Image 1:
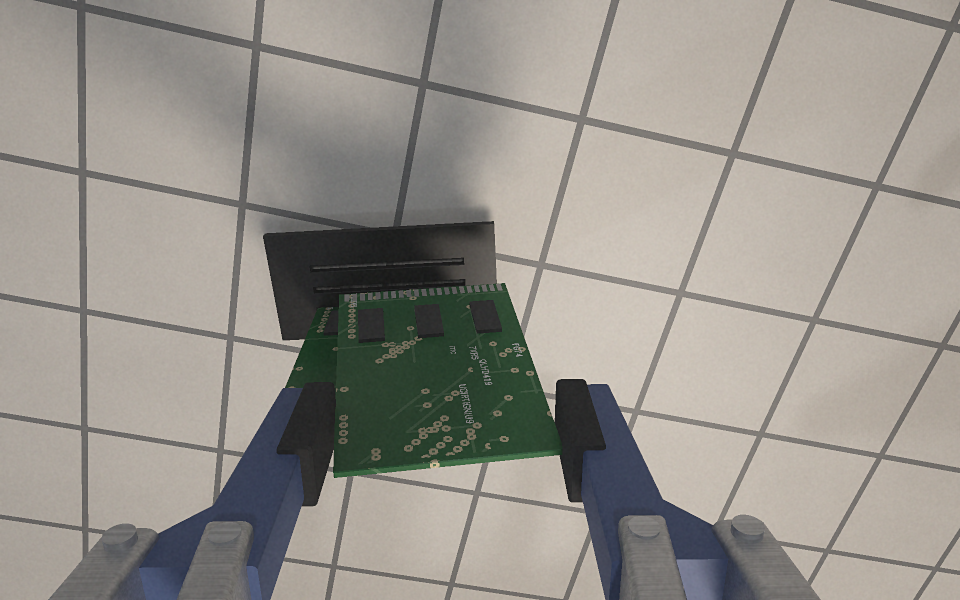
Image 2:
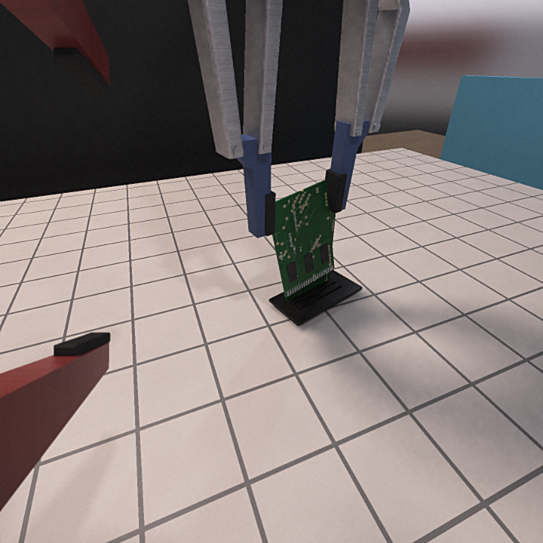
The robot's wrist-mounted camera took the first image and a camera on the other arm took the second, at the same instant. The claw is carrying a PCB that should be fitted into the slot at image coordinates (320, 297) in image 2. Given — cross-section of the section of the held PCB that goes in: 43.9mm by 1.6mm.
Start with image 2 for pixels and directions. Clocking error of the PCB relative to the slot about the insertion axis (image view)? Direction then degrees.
CW 3 deg

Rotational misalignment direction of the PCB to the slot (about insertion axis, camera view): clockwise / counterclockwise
clockwise

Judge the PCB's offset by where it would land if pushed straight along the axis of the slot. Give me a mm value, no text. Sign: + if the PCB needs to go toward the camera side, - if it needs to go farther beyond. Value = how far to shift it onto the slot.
-8.2

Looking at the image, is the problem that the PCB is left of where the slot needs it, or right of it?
It's left of it.

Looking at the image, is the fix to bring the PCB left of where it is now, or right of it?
The fix is to bring it right.

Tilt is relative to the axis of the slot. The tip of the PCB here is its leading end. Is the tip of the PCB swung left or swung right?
It's swung right.

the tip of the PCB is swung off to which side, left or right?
right

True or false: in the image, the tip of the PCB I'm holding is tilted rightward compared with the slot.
True
